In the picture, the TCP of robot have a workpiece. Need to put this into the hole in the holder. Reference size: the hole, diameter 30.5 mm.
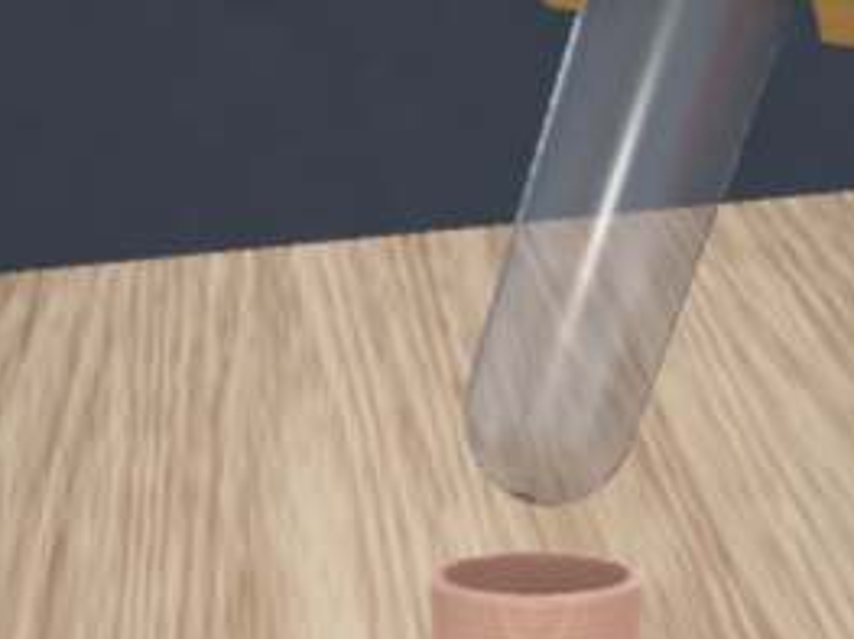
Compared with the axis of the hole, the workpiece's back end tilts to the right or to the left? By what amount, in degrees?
Right, 19°
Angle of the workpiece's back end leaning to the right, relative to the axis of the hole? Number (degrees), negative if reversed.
+19
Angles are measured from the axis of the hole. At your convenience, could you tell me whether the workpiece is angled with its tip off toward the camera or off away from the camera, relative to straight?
Away
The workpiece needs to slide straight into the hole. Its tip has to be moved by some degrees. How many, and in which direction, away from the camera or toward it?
4 degrees, toward the camera.
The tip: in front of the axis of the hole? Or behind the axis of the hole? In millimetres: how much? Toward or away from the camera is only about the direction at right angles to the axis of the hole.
Unclear from this view: somewhere between 1.0 mm behind and 12.0 mm behind. I'd look again from closer, or from another side.
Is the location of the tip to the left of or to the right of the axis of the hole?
Left
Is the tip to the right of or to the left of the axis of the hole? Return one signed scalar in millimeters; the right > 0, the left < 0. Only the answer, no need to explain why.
-2.1
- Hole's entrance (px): [535, 572]
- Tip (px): [522, 497]
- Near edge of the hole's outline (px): [536, 594]
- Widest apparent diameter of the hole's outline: 188 px
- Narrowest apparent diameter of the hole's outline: 41 px
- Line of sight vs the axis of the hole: 77°
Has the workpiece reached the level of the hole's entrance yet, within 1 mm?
No
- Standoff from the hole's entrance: 11.2 mm
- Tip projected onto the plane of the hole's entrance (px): [523, 566]
